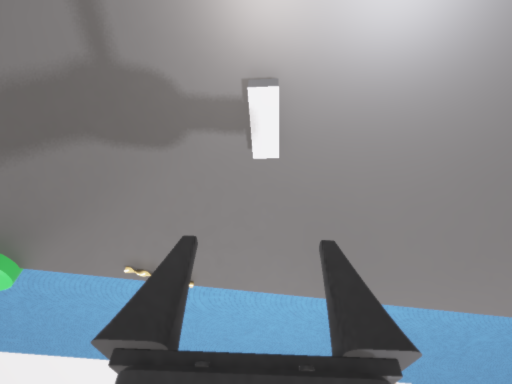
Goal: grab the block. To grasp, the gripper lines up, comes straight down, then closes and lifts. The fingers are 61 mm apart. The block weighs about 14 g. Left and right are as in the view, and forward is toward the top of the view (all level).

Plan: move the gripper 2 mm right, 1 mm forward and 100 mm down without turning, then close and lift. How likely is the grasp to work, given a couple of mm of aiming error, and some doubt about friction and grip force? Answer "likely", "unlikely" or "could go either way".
could go either way

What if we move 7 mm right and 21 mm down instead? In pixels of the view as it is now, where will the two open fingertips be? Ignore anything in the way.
(216, 208) and (327, 212)

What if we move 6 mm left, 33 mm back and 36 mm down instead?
(204, 225) and (295, 228)

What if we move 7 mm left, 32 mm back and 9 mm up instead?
(190, 287) and (299, 291)

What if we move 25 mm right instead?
(247, 241) and (370, 245)

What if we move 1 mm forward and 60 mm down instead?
(213, 164) and (307, 167)

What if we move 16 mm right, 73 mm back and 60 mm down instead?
(242, 234) and (315, 237)

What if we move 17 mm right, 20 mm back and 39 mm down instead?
(238, 210) and (332, 213)

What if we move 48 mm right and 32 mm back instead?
(287, 275) and (394, 279)
